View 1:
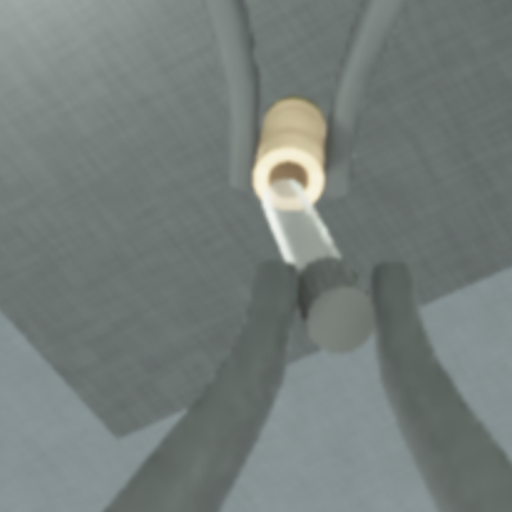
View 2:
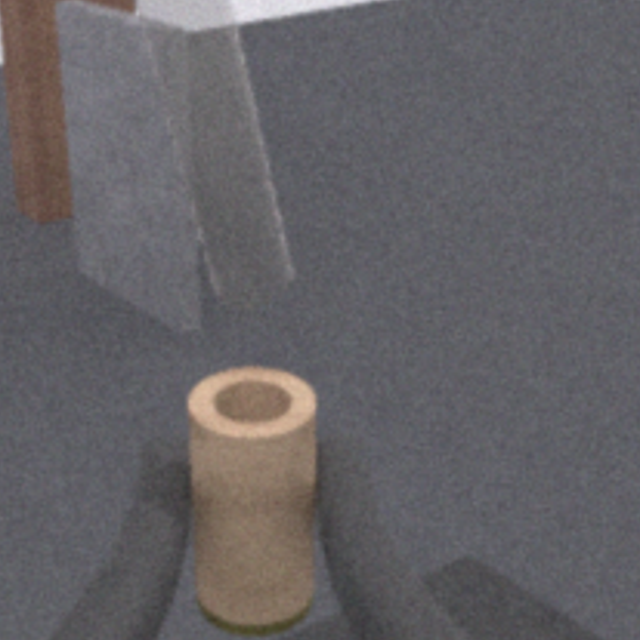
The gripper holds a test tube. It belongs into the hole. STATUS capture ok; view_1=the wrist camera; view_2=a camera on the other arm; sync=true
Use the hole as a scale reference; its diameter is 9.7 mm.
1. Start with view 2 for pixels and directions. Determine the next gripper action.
Swing the test tube's back end 10° to the right and 11° further from the camera, pivoting on its leading end. Move the test tube 5.1 mm further from the camera. Then slide it straight in.

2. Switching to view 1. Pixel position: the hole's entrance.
(288, 179)

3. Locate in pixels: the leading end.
(283, 198)

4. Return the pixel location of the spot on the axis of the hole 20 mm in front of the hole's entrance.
(283, 222)

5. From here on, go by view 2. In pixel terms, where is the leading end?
(254, 286)

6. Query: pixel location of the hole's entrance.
(252, 401)

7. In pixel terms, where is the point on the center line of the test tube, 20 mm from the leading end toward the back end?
(217, 139)

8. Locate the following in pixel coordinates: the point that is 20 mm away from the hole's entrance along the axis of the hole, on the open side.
(250, 255)

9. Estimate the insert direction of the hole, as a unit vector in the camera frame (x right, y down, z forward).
[0.02, 0.89, 0.45]

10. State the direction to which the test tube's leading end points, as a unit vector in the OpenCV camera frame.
[0.21, 0.78, 0.60]

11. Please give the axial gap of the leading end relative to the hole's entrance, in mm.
18.7

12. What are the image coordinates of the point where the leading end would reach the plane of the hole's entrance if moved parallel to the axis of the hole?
(256, 424)

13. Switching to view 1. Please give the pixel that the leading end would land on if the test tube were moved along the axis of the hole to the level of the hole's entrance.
(288, 159)

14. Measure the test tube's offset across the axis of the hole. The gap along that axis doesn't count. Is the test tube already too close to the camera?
Yes

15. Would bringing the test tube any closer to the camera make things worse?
Yes

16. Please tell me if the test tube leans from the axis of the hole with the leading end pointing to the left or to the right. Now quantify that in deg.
10° left

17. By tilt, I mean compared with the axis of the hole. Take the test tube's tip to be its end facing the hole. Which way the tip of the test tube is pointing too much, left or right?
It points too much to the left.
